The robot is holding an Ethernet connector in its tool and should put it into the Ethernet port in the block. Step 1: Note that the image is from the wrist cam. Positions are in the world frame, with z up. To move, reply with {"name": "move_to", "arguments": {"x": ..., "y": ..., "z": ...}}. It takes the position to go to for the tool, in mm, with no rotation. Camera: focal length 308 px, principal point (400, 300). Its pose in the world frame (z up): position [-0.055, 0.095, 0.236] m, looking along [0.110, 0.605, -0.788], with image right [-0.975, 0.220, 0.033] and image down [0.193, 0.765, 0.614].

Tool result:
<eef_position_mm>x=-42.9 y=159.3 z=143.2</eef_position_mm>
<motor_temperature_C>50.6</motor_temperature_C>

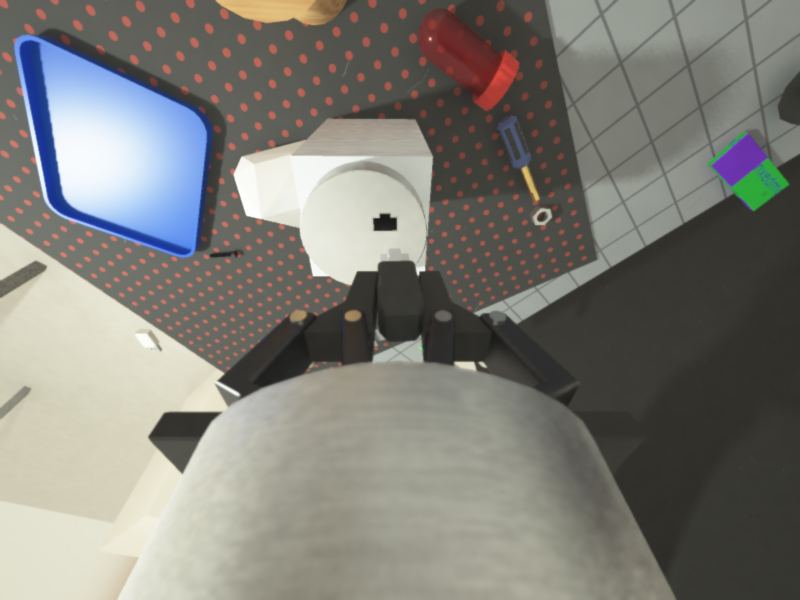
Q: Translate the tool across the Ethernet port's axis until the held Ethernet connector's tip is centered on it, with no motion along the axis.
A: {"name": "move_to", "arguments": {"x": -39.2, "y": 157.3, "z": 143.2}}
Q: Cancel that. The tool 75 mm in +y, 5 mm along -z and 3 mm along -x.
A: {"name": "move_to", "arguments": {"x": -45.9, "y": 234.3, "z": 138.2}}
